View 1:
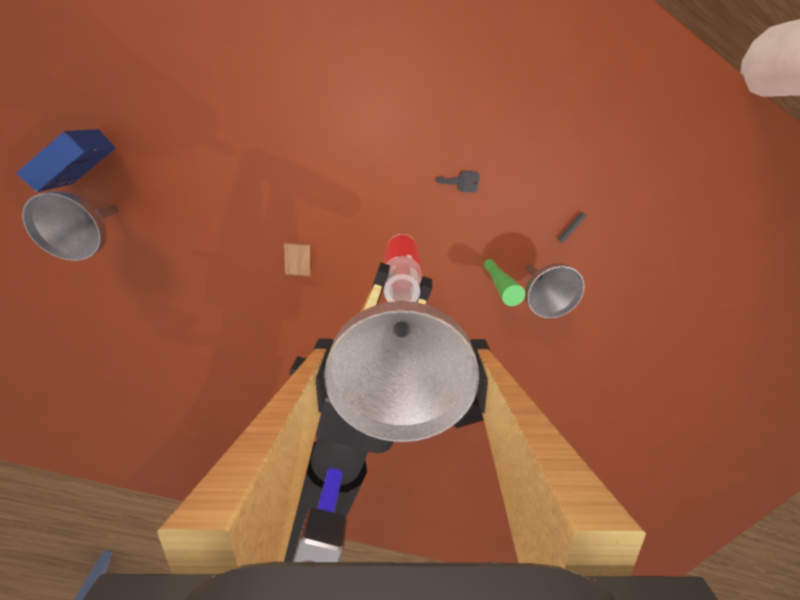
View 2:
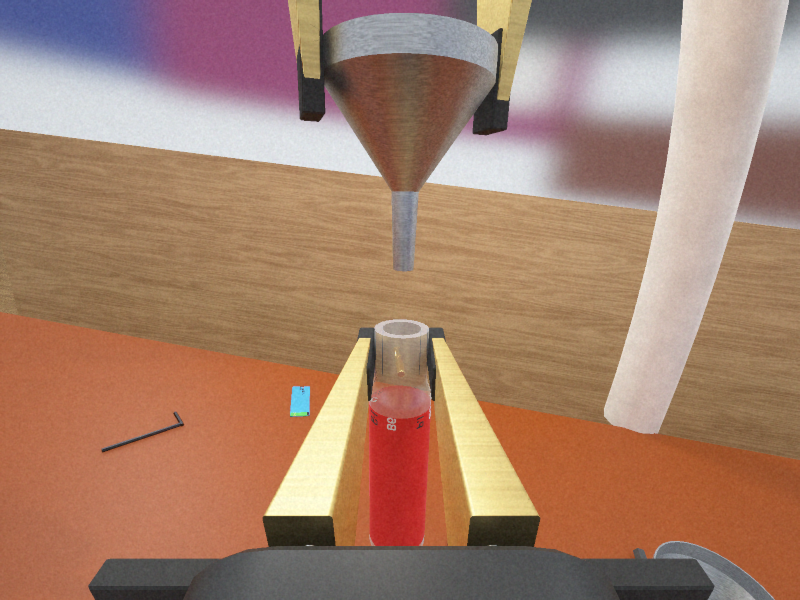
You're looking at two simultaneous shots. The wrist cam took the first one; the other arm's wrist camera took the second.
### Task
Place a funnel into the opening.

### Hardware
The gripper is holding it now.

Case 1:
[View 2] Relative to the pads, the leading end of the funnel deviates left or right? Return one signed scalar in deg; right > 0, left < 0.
0
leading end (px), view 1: x=401, y=306
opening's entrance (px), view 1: x=402, y=291
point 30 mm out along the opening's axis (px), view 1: x=401, y=308
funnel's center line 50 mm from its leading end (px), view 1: x=401, y=345
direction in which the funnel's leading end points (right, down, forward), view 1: [0.00, -0.38, 0.92]
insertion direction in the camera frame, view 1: [0.00, -0.38, 0.92]
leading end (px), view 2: x=403, y=269
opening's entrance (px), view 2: x=401, y=328
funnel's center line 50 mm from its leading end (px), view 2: x=406, y=142
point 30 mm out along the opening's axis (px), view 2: x=403, y=261
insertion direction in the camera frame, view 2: [-0.02, 0.96, 0.28]
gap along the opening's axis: 27 mm
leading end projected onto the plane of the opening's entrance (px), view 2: x=401, y=328
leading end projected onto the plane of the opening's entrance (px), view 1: x=402, y=291
